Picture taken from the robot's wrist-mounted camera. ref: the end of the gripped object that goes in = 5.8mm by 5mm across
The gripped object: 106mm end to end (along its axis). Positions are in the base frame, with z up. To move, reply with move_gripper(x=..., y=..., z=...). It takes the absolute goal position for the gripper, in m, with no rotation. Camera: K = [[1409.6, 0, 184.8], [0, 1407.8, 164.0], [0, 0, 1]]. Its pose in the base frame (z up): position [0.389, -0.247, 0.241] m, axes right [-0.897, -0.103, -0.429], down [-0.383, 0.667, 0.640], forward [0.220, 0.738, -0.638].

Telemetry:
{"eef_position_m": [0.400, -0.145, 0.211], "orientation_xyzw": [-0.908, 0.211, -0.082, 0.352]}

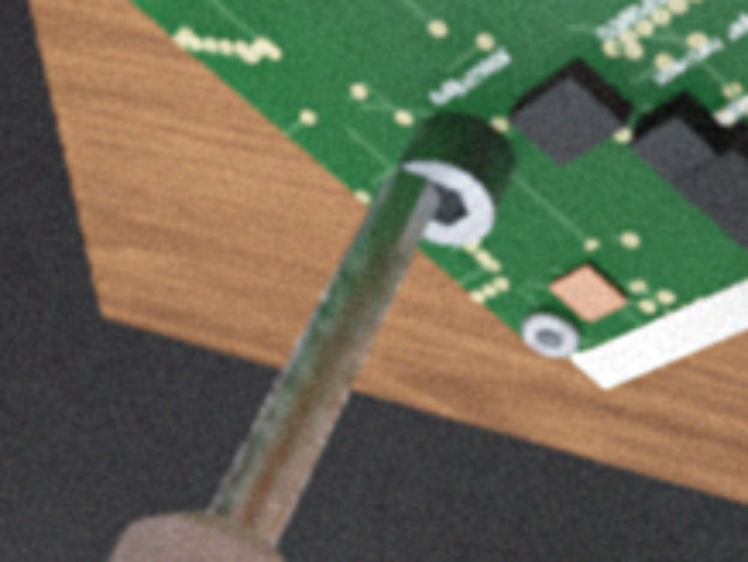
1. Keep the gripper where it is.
move_gripper(x=0.400, y=-0.145, z=0.211)
